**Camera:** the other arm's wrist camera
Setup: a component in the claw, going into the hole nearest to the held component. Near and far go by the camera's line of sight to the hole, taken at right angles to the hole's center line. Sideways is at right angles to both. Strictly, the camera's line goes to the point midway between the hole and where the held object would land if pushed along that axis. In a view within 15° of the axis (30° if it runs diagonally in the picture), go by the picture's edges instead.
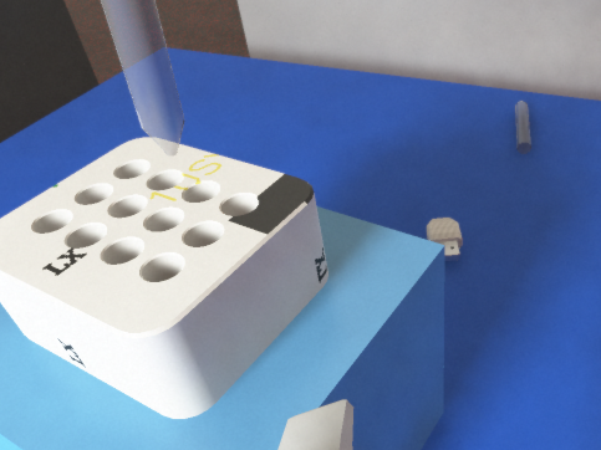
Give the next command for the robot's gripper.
Swing the component's rear end 3.2 degrees left and 9.3 degrees to the far side, pivoting on its bottom. Then push it straight in.
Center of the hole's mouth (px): (202, 233)
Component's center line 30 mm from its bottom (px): (134, 23)
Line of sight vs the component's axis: 54.0 degrees
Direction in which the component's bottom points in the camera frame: [-0.04, 0.63, 0.78]
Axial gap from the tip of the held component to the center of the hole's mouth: 23.8 mm
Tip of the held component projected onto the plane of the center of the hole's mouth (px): (201, 235)
